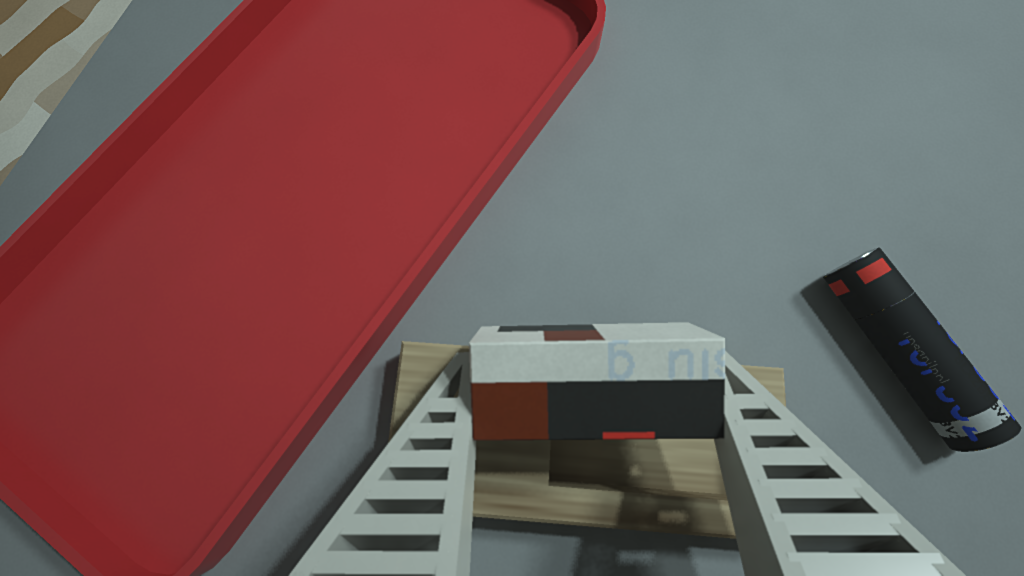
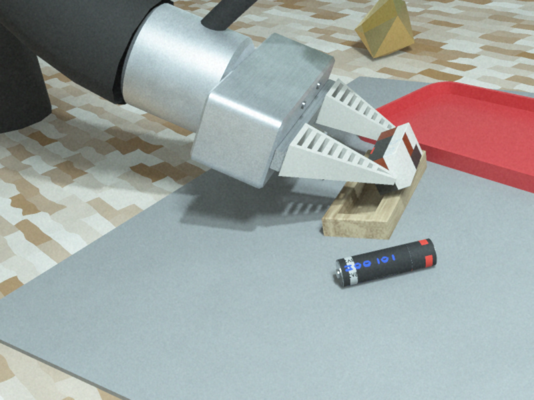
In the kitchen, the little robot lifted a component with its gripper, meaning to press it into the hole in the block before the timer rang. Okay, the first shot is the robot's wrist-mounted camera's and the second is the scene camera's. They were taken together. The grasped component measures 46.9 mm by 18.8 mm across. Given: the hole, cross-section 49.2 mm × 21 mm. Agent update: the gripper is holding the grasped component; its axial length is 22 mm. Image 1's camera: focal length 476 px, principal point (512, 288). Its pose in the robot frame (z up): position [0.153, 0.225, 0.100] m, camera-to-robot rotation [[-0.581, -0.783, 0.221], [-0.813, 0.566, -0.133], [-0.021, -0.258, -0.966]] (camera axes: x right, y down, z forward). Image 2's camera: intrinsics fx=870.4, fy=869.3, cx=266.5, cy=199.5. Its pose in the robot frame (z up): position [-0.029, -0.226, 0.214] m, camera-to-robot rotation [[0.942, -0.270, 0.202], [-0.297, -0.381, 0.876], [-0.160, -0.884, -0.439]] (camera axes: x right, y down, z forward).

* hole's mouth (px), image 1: (657, 445)
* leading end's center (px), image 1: (584, 364)
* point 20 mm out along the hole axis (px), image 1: (686, 452)
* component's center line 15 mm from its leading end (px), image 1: (591, 381)
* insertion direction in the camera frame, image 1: [0.02, 0.26, 0.97]
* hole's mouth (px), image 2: (367, 194)
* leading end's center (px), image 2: (402, 174)
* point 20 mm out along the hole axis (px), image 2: (363, 163)
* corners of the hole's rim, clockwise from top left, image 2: (362, 175), (395, 176), (373, 215), (337, 213)
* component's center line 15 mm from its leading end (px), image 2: (392, 152)
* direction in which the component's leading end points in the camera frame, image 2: [0.44, 0.85, 0.28]
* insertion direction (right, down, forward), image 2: [0.16, 0.88, 0.44]
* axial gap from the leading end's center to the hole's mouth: 4.7 mm
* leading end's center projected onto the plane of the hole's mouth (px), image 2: (403, 181)
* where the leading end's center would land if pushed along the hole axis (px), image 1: (581, 366)
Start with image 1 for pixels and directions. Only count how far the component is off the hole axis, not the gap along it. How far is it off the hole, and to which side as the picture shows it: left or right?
16.8 mm to the left
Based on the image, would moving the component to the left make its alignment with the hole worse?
Yes
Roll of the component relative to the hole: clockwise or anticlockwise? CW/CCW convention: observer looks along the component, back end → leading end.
anticlockwise
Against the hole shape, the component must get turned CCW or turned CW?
CW
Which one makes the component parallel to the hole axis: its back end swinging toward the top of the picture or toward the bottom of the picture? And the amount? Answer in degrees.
18.7 degrees up
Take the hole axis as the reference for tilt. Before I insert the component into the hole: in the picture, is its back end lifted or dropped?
Dropped
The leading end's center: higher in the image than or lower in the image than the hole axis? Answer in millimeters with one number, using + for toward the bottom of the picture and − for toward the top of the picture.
-18.1
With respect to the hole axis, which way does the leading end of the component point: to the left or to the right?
right
